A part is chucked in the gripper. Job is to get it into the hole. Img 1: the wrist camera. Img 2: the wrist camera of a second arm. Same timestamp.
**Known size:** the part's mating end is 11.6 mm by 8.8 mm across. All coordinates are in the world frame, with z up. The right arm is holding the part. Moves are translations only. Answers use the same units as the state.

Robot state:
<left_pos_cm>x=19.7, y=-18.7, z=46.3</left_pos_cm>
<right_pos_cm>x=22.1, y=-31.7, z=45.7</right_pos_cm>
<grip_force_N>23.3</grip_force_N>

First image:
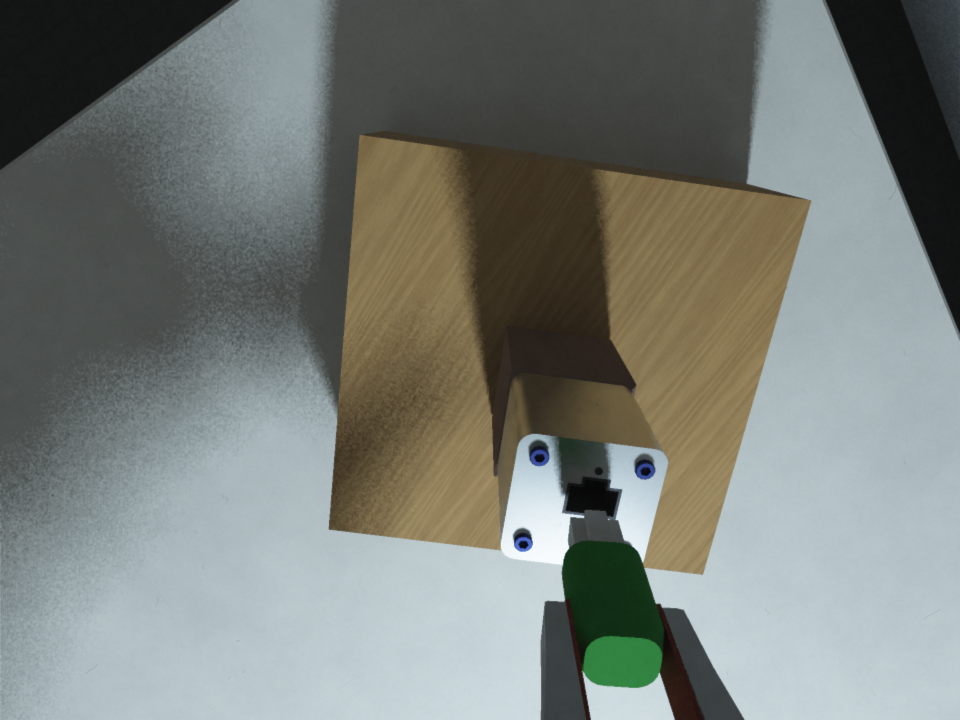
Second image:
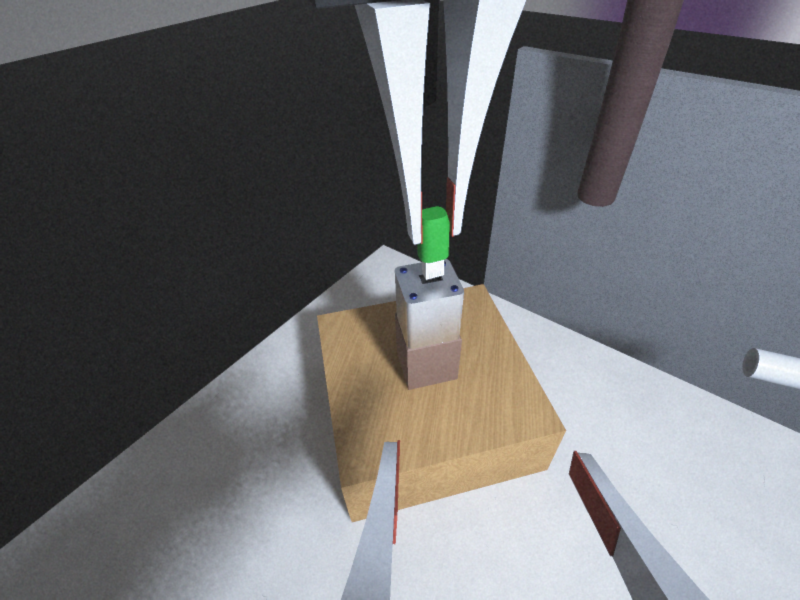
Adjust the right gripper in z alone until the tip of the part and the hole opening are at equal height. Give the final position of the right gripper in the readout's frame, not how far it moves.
x=22.1, y=-31.7, z=45.1
